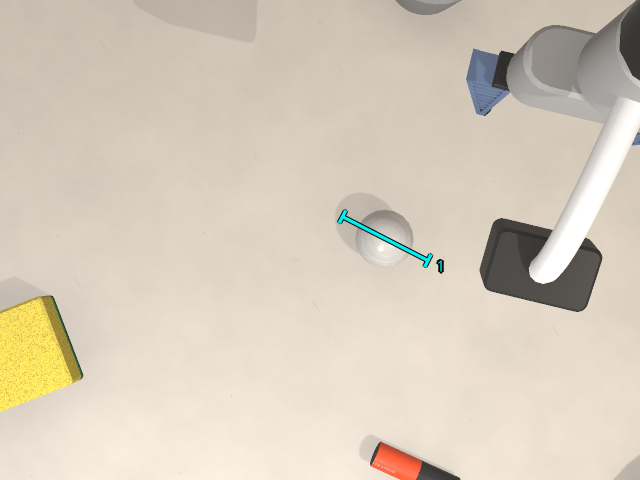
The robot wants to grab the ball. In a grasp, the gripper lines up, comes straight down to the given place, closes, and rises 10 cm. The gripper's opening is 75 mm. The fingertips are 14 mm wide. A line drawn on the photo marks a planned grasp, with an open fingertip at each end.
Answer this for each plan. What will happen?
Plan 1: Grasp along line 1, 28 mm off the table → It's held firmly, and lifts cleanly.
